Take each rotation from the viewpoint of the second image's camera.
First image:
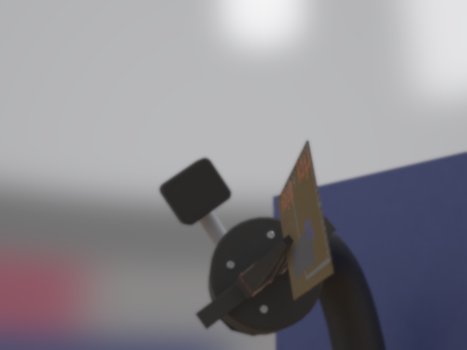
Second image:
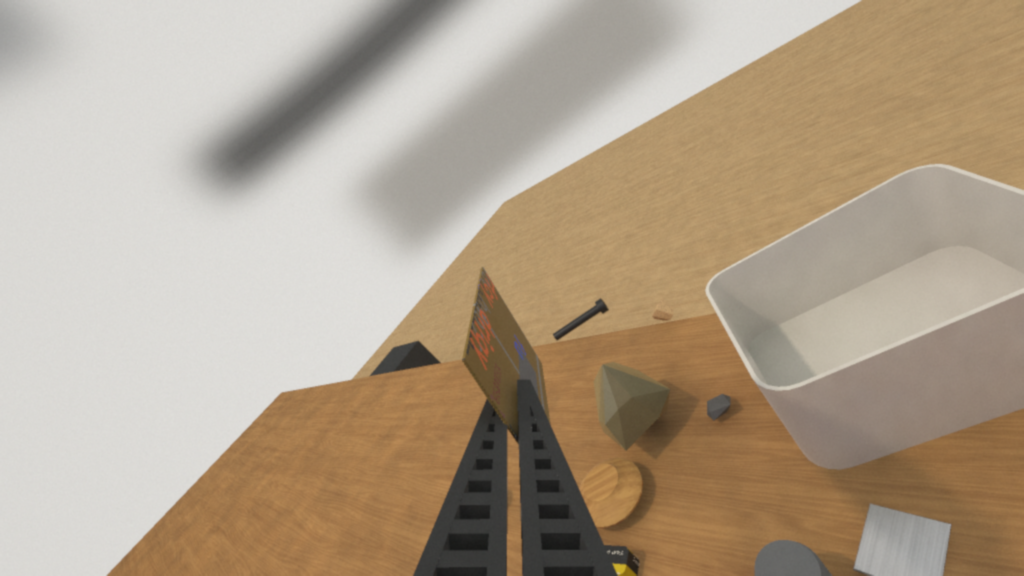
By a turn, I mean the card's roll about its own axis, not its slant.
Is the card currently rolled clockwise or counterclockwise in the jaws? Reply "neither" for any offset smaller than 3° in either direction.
counterclockwise
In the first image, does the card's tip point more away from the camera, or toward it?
toward
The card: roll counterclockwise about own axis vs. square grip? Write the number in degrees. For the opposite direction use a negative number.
29.5
